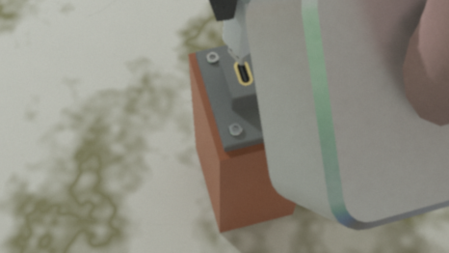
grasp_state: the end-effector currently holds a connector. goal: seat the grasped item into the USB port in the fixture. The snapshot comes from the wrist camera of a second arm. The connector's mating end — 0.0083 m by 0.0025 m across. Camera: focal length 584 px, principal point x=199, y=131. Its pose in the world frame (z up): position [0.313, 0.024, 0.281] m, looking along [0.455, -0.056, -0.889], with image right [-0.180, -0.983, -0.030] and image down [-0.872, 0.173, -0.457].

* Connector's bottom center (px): x=236, y=57
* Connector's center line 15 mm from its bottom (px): x=239, y=30
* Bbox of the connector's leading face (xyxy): [228, 48, 245, 65]
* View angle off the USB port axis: 33°
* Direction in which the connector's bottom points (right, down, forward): [-0.01, 0.47, 0.89]
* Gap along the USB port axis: 11 mm
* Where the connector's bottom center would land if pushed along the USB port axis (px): x=235, y=74
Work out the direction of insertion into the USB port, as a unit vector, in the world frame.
[0.00, 0.00, -1.00]
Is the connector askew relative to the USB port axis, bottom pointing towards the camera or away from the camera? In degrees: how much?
Towards, 1°
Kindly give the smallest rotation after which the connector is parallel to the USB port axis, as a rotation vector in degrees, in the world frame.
[-2, 0, 0]
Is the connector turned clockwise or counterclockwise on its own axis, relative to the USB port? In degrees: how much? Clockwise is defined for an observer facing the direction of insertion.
Counterclockwise, 22°
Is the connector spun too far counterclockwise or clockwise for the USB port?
Counterclockwise
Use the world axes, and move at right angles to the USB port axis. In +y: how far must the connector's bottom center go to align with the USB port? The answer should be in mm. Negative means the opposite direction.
-3
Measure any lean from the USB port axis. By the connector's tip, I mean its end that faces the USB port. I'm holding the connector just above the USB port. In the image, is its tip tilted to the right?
No
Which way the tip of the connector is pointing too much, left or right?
It points too much to the left.
